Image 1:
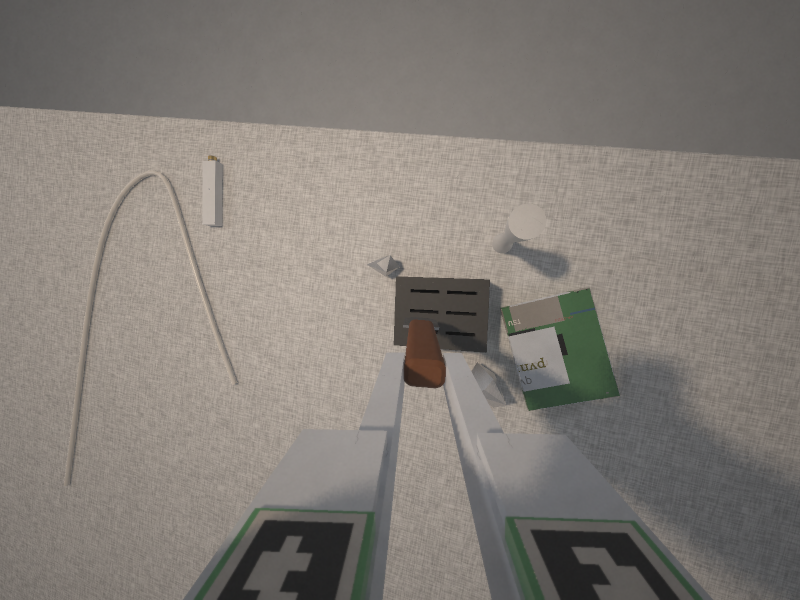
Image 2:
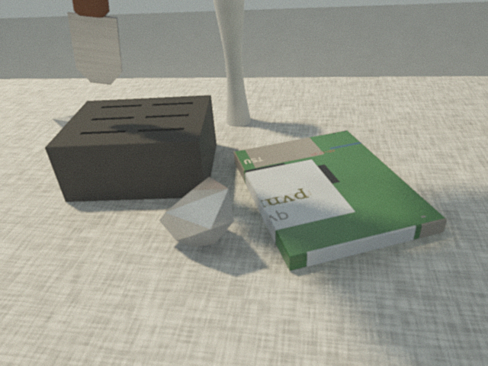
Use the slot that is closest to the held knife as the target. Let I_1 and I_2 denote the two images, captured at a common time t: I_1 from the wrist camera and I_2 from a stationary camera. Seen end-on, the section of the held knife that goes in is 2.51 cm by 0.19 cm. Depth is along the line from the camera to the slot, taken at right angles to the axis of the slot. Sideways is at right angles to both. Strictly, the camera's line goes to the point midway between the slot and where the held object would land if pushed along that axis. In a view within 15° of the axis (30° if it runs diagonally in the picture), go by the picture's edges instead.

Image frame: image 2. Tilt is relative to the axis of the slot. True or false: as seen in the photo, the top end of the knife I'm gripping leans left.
False
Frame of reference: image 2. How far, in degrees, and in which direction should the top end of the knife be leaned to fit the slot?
7° to the left
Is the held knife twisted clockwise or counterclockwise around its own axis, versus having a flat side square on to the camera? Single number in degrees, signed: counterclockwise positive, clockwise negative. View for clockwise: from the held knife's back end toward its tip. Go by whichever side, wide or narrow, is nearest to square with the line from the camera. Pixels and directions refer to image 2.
-22
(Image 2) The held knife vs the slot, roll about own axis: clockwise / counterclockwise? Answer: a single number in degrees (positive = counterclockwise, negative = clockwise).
-2
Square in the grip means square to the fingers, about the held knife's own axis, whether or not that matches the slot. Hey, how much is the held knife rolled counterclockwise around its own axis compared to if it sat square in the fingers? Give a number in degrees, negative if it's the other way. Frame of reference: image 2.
-4
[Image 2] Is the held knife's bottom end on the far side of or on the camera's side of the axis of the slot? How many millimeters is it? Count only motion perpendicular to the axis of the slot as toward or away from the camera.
2.9 mm to the camera's side
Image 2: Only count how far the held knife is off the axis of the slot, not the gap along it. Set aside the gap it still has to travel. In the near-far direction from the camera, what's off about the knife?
It's too near the camera.
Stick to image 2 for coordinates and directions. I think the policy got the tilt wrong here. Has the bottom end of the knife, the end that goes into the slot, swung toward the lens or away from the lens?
away
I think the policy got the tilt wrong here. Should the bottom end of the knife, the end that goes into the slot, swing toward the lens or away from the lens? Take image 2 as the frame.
toward
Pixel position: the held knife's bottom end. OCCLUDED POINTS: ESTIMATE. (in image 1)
[420, 318]
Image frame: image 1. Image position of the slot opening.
[424, 311]
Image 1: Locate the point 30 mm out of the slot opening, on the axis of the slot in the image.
[419, 315]
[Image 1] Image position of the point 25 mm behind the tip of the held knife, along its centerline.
[420, 324]
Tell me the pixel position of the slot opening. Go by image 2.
[112, 118]
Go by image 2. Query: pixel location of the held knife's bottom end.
[101, 83]
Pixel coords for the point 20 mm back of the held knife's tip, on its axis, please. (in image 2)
[96, 48]
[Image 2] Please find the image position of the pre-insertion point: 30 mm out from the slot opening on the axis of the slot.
[99, 69]
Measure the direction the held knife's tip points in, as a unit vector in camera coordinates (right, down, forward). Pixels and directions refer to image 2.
[-0.09, 0.80, 0.59]
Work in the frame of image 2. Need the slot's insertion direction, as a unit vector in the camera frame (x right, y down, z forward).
[0.06, 0.83, 0.55]
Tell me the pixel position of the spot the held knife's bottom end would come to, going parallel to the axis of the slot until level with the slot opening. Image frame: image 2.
[111, 120]
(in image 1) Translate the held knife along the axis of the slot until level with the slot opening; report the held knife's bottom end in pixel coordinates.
[423, 314]
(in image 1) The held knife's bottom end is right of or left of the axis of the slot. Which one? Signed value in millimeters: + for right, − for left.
-0.1
